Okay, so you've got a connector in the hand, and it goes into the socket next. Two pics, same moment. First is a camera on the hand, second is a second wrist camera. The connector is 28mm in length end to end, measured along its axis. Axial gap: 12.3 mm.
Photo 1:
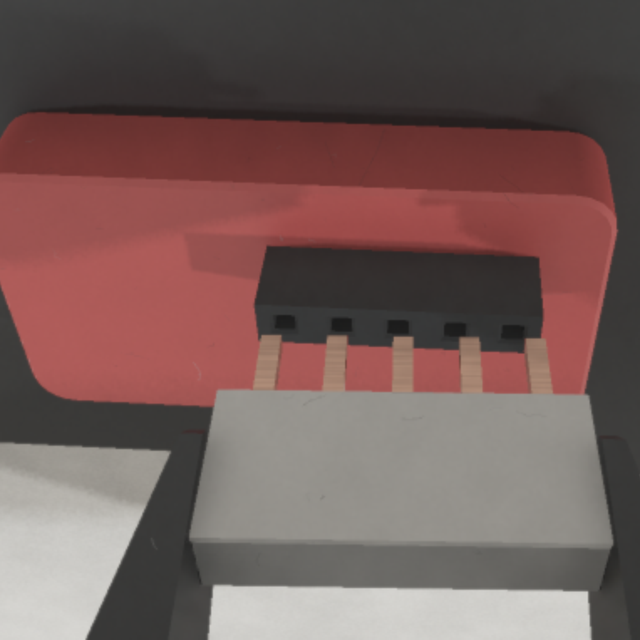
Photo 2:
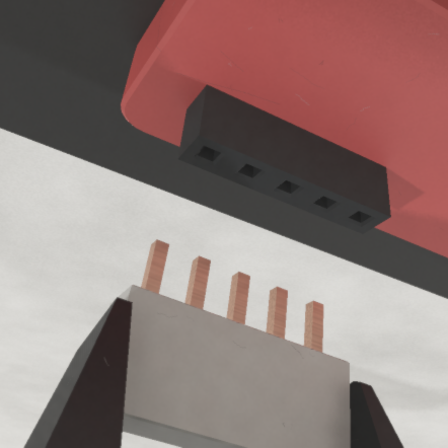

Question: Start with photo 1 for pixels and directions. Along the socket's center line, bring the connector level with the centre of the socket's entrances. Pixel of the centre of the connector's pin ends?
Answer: (407, 268)

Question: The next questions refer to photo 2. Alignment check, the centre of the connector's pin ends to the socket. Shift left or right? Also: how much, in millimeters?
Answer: Right, 7.4 mm

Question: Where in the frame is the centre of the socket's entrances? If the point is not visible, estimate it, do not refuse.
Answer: (288, 189)

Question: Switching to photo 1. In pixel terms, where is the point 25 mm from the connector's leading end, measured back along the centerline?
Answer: (400, 536)

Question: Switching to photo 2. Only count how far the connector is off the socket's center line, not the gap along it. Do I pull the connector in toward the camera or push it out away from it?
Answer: Pull it in toward the camera, 9.9 mm.

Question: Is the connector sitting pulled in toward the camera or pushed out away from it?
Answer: Pushed out away from the camera, 9.9 mm.

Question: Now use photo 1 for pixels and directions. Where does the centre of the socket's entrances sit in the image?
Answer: (397, 329)

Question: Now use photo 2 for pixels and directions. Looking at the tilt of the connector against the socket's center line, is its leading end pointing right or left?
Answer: Right

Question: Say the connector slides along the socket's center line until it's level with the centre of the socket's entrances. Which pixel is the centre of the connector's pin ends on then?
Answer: (246, 216)

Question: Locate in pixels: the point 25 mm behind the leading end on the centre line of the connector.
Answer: (222, 426)

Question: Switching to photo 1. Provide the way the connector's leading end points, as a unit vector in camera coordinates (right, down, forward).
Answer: [0.01, -0.62, 0.78]

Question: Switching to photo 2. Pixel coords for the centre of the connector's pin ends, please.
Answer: (241, 275)

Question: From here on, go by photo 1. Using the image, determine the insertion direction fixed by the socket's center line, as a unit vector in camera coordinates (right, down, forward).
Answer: [0.05, -0.63, 0.78]

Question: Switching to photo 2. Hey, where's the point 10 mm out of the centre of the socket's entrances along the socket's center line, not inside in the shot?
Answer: (286, 239)

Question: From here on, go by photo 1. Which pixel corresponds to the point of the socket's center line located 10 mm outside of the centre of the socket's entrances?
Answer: (393, 388)

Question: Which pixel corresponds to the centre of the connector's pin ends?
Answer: (403, 343)

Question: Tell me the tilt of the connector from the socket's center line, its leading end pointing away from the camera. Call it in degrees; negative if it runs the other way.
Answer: 0.5
